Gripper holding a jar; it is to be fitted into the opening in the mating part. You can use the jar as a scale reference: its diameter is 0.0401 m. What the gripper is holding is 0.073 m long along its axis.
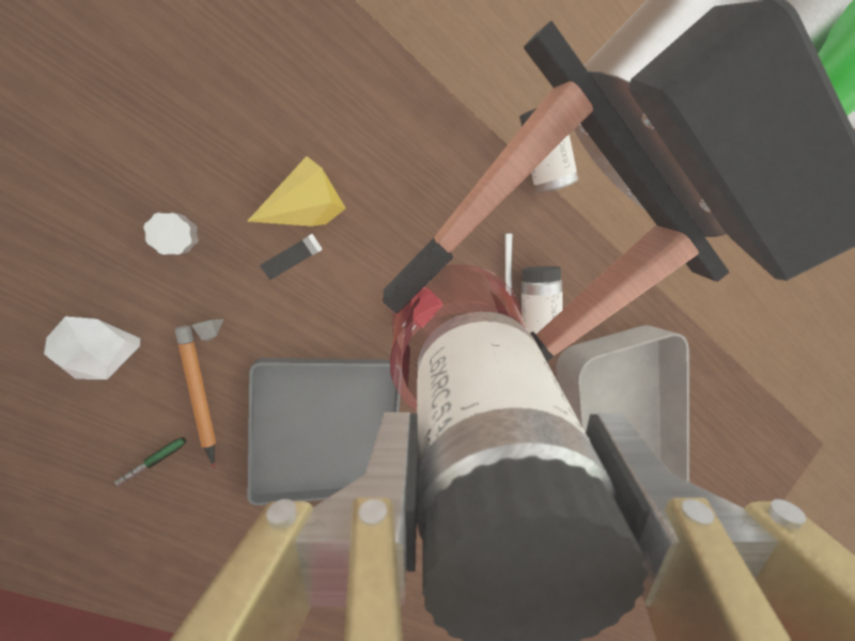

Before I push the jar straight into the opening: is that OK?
No. Move the jar 5.2 mm left and 2.6 mm away from the camera. Then guide it straight in.
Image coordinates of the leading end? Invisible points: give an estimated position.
(477, 363)
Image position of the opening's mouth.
(462, 367)
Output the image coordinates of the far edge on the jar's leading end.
(484, 405)
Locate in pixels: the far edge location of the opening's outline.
(471, 414)
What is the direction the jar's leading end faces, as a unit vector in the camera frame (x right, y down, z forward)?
[-0.02, -0.43, 0.90]
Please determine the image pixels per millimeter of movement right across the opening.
2.9
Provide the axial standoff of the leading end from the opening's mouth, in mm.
2.7 mm
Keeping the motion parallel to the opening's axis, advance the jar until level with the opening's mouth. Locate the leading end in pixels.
(476, 359)
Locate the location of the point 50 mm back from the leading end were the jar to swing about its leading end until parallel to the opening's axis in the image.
(503, 485)
